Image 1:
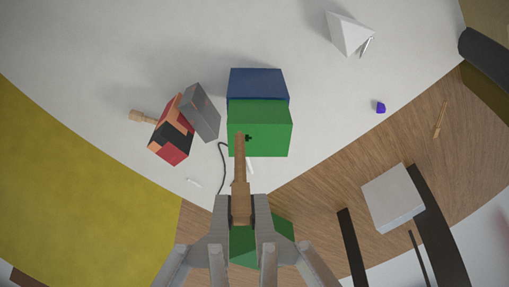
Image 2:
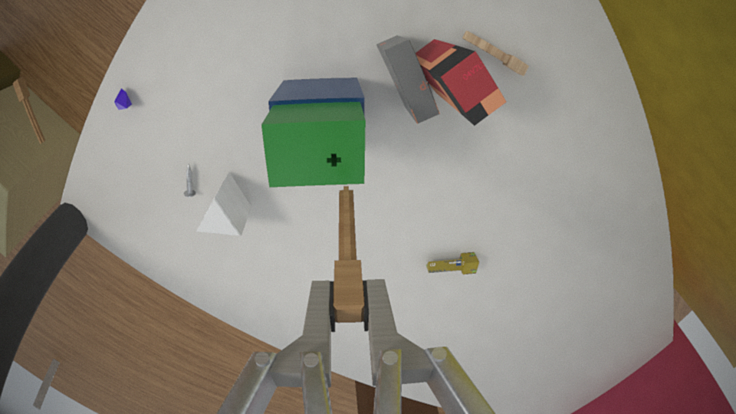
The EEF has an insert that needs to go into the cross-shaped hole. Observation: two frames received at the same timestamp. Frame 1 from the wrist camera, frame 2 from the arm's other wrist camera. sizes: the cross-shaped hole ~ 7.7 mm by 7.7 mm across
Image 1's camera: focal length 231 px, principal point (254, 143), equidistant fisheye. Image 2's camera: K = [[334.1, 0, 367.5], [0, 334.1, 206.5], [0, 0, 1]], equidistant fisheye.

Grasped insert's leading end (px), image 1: (239, 135)
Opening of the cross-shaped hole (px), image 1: (247, 138)
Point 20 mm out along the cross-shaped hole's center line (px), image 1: (247, 155)
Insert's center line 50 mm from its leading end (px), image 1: (240, 183)
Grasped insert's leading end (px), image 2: (346, 191)
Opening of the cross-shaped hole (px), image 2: (334, 160)
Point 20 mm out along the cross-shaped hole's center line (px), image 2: (334, 177)
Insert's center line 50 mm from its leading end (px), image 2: (347, 262)
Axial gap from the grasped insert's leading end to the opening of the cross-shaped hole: 11.6 mm
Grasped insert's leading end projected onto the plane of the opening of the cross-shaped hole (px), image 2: (345, 181)
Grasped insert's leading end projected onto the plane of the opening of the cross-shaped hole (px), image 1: (239, 125)

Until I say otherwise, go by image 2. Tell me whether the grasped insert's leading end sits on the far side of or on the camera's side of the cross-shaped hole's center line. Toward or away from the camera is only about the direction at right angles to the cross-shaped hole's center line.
Far side

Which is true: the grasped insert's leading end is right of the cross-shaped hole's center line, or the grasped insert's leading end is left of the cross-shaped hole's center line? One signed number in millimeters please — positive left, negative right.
-5.5

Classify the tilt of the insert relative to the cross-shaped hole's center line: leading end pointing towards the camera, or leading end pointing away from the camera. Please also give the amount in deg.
Towards, 4 degrees

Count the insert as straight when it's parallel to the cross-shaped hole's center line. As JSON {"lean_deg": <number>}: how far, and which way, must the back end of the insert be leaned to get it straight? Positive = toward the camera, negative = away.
{"lean_deg": 4}

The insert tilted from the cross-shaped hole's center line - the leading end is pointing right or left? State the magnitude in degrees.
Right, 2 degrees

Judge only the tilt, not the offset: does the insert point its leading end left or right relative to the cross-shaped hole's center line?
Right
